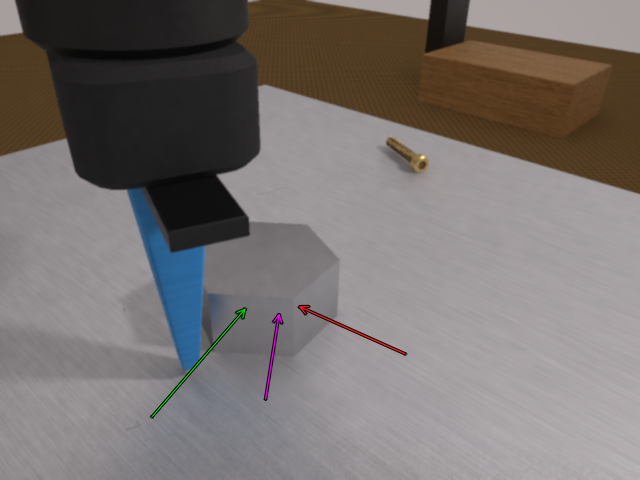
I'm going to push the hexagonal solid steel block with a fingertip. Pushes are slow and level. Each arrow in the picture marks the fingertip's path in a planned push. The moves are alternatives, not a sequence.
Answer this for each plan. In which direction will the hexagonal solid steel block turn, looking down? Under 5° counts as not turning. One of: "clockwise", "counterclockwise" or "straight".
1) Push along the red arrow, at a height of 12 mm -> straight
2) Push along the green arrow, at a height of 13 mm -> straight
